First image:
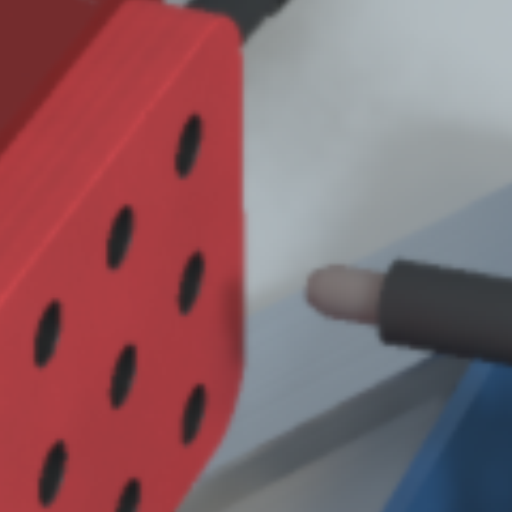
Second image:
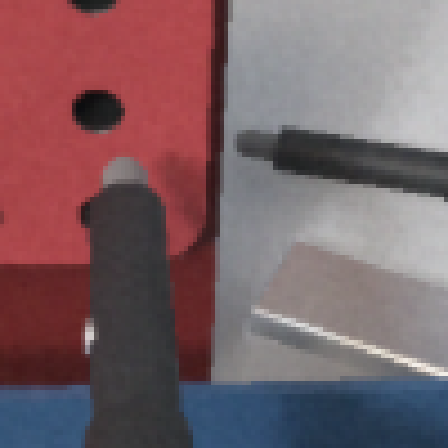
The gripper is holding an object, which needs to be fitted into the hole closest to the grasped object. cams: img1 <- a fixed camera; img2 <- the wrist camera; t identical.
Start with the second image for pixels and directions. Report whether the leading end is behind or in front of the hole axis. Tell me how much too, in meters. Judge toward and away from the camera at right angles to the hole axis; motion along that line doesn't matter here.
0.000 m

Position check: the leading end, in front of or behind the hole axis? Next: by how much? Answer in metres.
0.000 m

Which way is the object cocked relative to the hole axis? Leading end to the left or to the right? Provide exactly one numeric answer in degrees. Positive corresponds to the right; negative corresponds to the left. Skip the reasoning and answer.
-2

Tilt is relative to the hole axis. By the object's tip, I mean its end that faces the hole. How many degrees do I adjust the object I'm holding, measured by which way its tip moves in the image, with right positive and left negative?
2°

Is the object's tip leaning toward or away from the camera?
It's leaning away from the camera.

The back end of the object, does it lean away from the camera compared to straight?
No
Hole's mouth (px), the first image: (191, 282)
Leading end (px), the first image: (311, 287)
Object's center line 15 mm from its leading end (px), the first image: (442, 310)
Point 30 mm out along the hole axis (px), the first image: (451, 344)
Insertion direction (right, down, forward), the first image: [-0.95, -0.22, 0.22]
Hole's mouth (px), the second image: (97, 111)
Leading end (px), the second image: (124, 167)
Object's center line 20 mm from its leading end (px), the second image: (129, 269)
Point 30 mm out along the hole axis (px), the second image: (93, 264)
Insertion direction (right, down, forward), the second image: [-0.03, -0.76, 0.65]
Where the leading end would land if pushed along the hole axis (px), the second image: (124, 109)
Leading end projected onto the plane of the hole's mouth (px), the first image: (204, 261)
